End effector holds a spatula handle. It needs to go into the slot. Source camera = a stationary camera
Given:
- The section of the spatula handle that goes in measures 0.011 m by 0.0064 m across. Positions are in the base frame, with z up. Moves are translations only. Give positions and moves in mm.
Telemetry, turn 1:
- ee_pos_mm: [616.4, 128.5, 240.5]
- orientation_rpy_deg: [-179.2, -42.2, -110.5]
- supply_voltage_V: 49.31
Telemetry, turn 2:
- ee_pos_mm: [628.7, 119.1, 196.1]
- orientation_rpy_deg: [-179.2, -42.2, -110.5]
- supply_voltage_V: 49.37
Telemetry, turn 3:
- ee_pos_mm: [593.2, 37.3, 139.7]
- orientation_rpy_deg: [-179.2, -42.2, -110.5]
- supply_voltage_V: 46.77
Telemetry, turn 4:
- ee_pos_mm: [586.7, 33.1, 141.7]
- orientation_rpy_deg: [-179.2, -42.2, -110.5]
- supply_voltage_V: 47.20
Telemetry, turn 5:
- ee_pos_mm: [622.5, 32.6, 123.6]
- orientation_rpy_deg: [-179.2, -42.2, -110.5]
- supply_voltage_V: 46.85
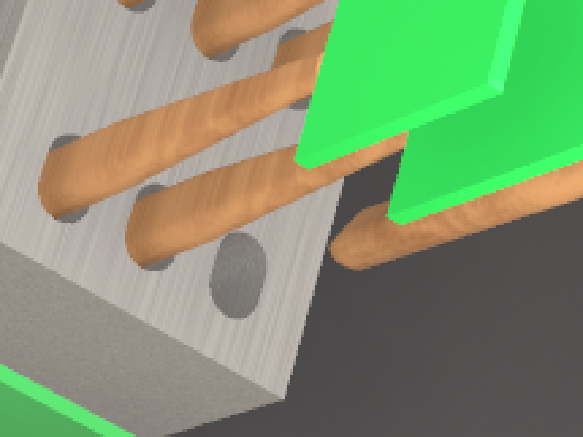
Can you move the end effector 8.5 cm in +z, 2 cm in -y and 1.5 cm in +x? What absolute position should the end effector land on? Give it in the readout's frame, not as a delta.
[637.5, 12.6, 208.6]
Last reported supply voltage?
46.85 V
